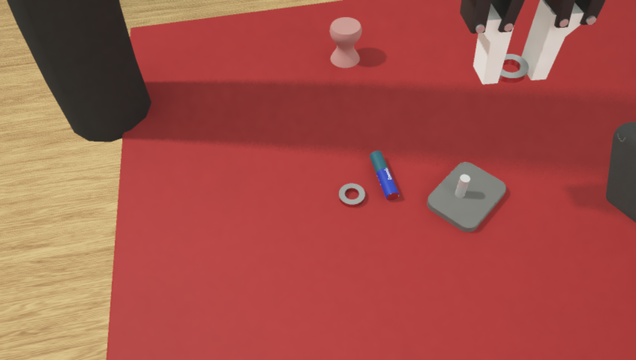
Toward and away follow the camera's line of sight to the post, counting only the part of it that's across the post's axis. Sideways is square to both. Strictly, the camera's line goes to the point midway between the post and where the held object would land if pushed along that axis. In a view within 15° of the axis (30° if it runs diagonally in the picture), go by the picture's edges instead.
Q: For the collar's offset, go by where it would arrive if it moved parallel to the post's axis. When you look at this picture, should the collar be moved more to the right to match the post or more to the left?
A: left
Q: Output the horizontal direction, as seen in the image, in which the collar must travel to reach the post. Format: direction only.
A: left
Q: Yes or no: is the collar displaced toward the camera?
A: No
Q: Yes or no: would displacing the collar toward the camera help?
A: Yes
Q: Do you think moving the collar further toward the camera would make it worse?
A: No
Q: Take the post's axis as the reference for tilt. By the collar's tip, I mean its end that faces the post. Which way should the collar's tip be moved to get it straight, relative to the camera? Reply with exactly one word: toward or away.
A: toward
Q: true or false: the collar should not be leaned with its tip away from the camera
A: true
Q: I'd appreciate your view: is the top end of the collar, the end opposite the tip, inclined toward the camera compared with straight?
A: Yes
